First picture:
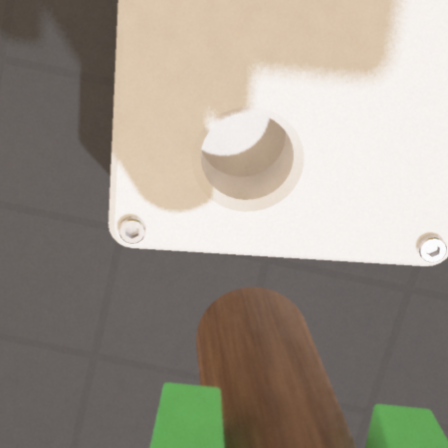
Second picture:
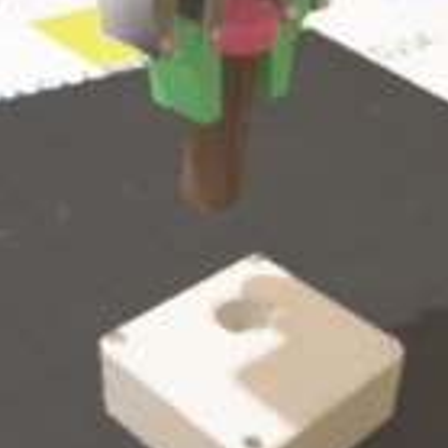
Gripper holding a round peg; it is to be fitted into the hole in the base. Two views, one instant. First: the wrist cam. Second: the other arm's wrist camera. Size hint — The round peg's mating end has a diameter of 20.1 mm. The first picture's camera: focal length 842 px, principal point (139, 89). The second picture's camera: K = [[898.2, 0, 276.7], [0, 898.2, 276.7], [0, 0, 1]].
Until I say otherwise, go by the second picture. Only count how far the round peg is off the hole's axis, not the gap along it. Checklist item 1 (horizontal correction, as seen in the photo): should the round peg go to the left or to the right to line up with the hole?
Right
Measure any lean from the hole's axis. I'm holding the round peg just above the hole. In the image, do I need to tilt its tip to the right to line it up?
Yes
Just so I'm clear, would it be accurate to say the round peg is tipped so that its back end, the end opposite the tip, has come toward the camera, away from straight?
Yes
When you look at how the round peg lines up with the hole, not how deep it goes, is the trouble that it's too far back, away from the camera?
Yes
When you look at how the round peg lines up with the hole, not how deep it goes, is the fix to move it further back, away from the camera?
No
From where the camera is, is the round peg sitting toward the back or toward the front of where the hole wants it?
back
